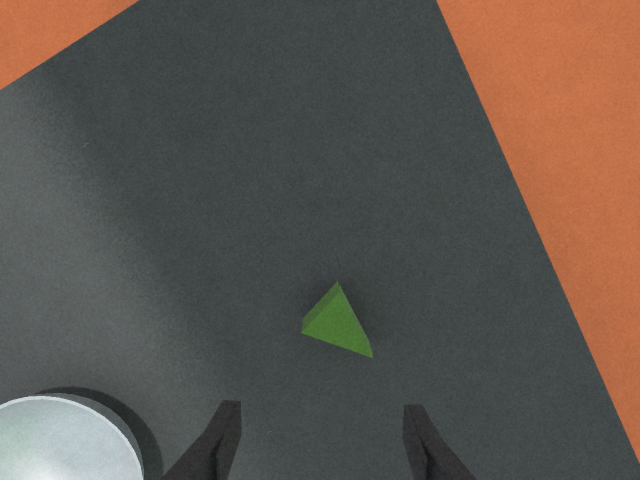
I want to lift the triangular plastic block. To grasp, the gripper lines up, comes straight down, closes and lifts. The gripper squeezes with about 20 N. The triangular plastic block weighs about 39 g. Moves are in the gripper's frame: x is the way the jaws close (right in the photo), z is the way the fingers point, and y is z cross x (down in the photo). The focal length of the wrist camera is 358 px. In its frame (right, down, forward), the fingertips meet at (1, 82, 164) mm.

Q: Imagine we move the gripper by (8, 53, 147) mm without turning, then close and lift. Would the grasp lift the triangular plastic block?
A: No.

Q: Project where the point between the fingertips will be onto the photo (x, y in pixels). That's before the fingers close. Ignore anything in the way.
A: (331, 360)
